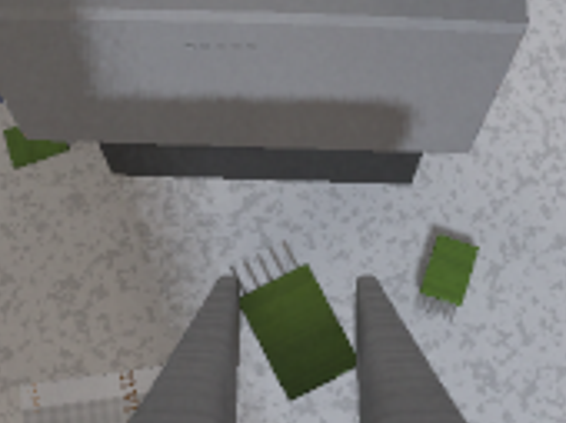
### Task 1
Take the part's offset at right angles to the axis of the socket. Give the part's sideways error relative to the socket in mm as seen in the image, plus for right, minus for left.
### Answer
+8.2 mm

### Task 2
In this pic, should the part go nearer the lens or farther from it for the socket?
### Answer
Nearer

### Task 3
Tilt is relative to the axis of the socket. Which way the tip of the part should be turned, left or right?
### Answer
It should be turned to the right.

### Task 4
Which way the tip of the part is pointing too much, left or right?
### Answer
It points too much to the left.
